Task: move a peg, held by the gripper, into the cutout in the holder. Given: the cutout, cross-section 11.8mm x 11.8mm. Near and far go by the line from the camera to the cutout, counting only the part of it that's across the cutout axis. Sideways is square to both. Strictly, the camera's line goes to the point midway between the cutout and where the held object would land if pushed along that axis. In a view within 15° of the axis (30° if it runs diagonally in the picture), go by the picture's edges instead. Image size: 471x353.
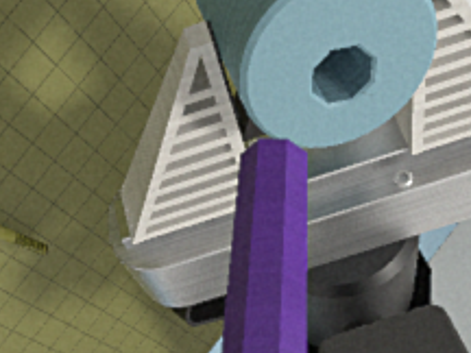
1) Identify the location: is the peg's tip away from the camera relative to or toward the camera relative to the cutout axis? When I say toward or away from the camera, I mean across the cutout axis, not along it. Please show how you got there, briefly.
Tip at (274, 161), cutout at (343, 77)
Gap along the axis ≈ 25.1 mm
Pushed straight in, it lands at (233, 76)
Its miss has a component of 57.7 px toward the camera
Scale that way ≈ 4.34 px/mm
Offset = 57.7 / 4.34 = 13.3 mm
=> Toward
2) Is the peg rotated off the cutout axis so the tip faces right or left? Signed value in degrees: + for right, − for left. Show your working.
Tip at (274, 161)
30 mm back along its center line: (266, 312)
If it were straight, that would be at (340, 300)
The difference has a component of 69.5 px left
At about 7.51 px/mm, that's 69.5 / 7.51 = 9.3 mm
Its rear end leans asin(9.3 / 30) = 18° that way, so its tip points right
=> 18
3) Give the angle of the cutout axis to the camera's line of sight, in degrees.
40
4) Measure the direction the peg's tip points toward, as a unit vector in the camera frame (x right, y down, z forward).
[0.09, -0.76, 0.65]
